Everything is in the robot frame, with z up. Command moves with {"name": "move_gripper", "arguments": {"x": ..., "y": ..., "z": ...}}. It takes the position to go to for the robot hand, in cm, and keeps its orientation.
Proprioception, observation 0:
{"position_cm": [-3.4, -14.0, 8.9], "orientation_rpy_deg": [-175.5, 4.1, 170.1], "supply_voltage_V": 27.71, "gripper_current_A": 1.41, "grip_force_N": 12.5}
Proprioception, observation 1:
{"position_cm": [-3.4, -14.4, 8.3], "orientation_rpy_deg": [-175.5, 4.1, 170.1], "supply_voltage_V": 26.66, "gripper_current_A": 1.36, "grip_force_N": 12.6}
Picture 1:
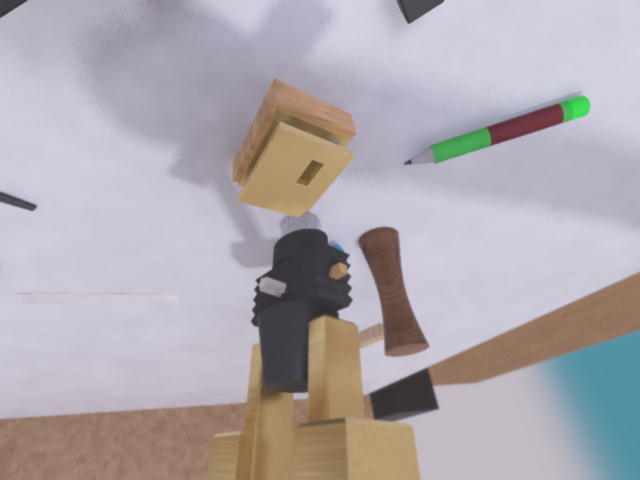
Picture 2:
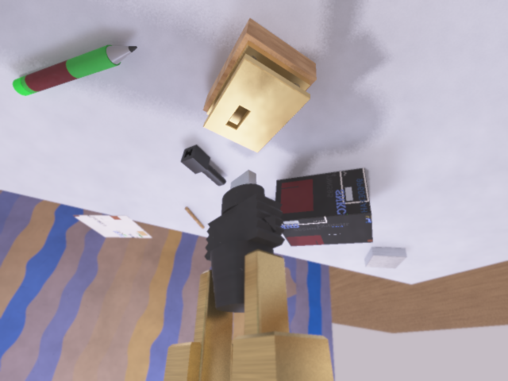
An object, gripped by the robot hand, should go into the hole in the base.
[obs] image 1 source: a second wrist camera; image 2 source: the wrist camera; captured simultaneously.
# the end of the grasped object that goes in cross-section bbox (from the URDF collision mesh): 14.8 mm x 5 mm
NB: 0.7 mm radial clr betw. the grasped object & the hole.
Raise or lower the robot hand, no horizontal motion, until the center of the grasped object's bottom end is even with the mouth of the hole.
{"name": "move_gripper", "arguments": {"x": -3.4, "y": -14.4, "z": 4.9}}
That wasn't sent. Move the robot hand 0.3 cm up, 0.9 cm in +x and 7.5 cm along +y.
{"name": "move_gripper", "arguments": {"x": -2.5, "y": -6.9, "z": 8.6}}
